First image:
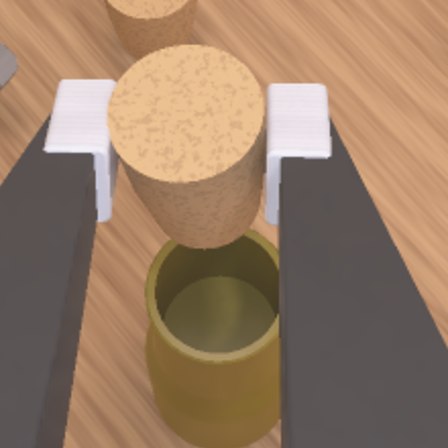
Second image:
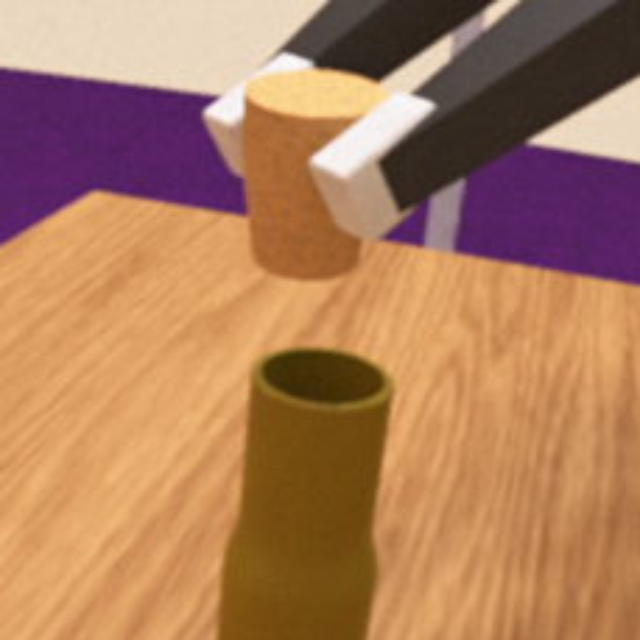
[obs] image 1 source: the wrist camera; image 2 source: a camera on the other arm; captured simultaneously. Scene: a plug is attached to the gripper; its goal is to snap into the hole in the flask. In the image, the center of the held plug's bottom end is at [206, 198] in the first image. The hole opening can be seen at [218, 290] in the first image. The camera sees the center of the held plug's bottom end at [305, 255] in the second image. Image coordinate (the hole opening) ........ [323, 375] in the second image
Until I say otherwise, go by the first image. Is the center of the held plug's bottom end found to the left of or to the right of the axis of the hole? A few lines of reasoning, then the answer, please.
Leading end at [206, 198], hole at [218, 290]
Gap along the axis ≈ 21.9 mm
Pushed straight in, it lands at [208, 245]
Its miss has a component of 8.1 px left
Scale that way ≈ 6.35 px/mm
Offset = 8.1 / 6.35 = 1.3 mm
Final answer: Left
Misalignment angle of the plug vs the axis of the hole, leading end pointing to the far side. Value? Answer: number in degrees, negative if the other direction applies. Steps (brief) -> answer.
If it were straight, the plug would be seen about 20° from end-on
It's seen about 27° from end-on
Its top leans 27 - 20 = 7° to the far side, so its leading end points to the near side
Final answer: -7
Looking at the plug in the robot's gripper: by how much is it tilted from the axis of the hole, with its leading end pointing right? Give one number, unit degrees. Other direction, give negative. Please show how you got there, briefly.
Leading end at [206, 198]
20 mm back along its center line: [190, 132]
If it were straight, that would be at [203, 146]
The difference has a component of 13.1 px left
At about 7.63 px/mm, that's 13.1 / 7.63 = 1.7 mm
Its top leans asin(1.7 / 20) = 5° that way, so its leading end points right
Final answer: 5
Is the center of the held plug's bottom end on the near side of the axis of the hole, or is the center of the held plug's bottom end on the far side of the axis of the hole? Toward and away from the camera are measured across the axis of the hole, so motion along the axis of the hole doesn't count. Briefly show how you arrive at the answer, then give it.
The first image: leading end at [206, 198], hole at [218, 290]
The second image: leading end at [305, 255], hole at [323, 375]
Let g be the gap along the axis, d the offset away from the first image's camera, and s the offset to the right in the first image
s ≈ -1.3 mm
In the first image it looks 13.2 mm out along the axis: 0.28 g + 0.96 d + 0.01 s = 13.2
In the second image it looks 17.3 mm out along the axis: 0.9 g - 0.29 d + 0.32 s = 17.3
Solving: g = 22.0 mm, d = 7.3 mm
Final answer: Far side
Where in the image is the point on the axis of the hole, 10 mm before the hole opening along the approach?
[218, 272]
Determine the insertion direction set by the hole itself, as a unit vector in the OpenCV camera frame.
[-0.01, 0.39, 0.92]
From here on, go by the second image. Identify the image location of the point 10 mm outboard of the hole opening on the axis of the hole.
[329, 318]
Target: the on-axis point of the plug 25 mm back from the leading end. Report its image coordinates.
[316, 96]
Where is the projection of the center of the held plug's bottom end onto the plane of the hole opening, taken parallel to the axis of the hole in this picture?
[291, 388]
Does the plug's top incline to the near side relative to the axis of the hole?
Yes
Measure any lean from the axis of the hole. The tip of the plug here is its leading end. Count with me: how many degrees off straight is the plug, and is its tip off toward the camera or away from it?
8 degrees, away from the camera.
